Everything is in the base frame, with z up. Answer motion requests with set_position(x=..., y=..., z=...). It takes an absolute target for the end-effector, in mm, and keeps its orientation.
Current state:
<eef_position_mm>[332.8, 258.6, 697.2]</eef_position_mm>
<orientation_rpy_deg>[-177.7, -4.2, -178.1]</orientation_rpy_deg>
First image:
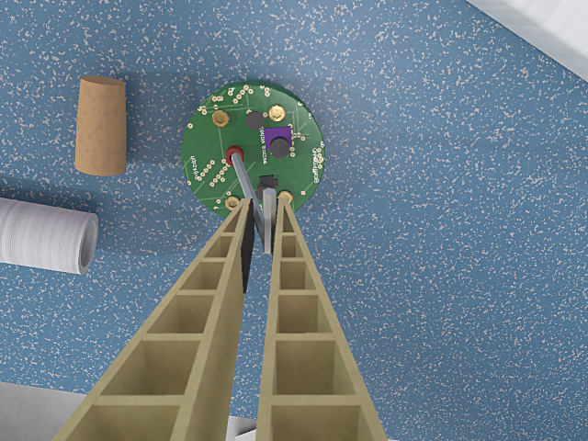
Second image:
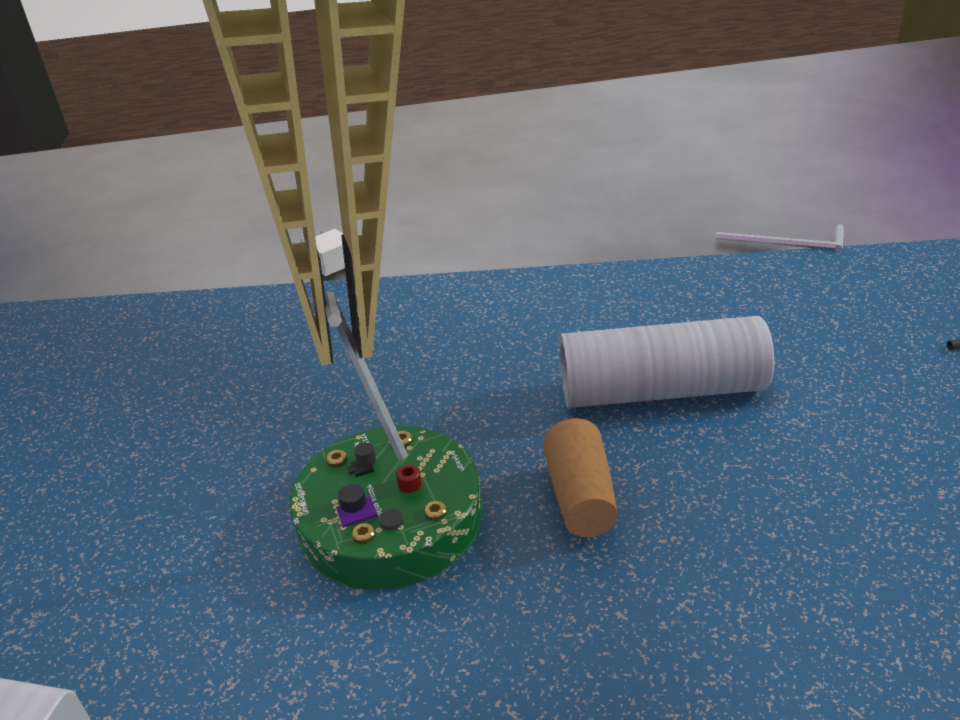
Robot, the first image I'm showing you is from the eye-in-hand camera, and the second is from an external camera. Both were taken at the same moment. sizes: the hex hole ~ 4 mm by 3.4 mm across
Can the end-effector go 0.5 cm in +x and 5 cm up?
set_position(x=337.8, y=258.6, z=747.2)
